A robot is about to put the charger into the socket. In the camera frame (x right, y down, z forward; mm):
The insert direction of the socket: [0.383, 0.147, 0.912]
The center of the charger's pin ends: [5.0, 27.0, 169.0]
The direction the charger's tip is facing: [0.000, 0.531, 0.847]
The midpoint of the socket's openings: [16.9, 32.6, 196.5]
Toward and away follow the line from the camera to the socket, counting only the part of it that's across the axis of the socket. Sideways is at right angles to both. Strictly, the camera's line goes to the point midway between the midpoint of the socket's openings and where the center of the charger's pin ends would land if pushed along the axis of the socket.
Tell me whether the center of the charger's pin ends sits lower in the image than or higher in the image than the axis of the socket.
higher

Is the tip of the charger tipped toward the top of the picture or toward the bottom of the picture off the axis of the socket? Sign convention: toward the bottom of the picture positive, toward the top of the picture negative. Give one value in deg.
23

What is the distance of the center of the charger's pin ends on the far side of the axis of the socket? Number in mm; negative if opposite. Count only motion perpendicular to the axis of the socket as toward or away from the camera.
0.2

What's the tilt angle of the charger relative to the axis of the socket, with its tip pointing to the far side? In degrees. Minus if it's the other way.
23
